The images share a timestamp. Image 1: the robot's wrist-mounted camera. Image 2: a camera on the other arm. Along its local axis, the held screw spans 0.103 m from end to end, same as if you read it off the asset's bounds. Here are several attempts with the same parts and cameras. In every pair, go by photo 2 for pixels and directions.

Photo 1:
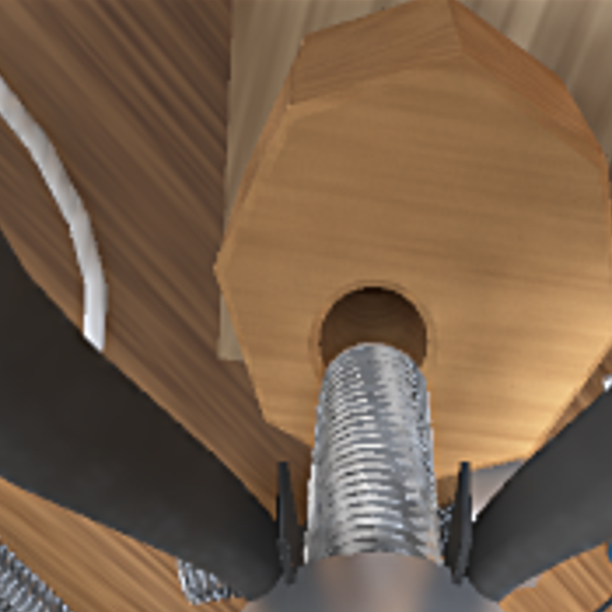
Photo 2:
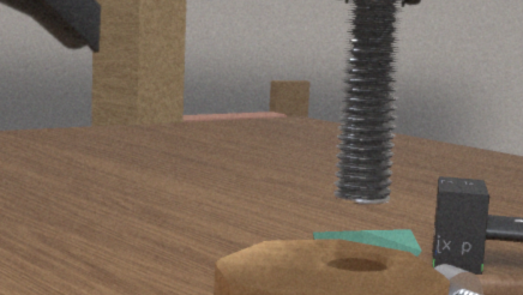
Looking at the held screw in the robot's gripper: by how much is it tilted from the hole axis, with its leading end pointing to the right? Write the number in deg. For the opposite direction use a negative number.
0

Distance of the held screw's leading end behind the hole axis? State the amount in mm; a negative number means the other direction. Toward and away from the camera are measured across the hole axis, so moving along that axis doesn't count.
0

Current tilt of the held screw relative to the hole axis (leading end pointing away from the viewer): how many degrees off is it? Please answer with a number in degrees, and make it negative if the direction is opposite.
0

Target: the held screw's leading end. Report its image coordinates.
(361, 198)

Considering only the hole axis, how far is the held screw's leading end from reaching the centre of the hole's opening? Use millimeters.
22 mm

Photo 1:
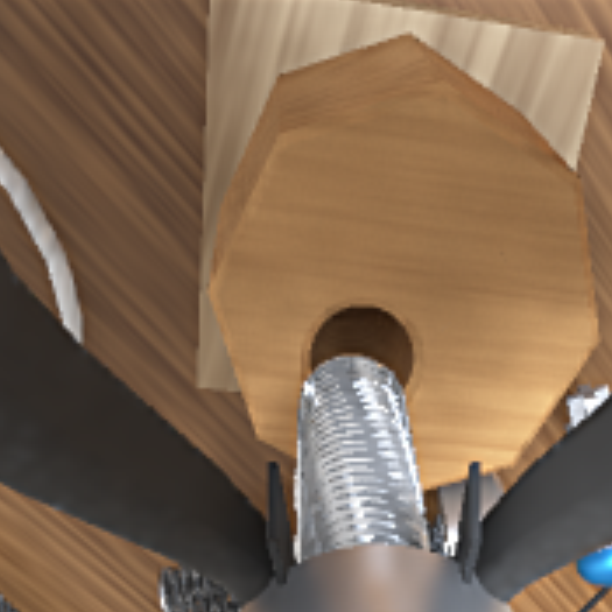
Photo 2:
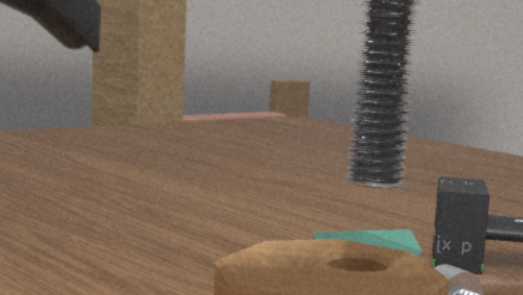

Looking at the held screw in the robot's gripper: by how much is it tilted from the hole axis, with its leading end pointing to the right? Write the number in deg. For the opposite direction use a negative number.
-1

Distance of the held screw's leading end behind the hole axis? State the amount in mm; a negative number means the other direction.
-2

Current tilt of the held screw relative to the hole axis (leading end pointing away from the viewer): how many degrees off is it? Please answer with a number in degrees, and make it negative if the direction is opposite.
-1

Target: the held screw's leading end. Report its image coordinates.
(374, 183)

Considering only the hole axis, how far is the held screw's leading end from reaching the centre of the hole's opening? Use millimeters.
28 mm
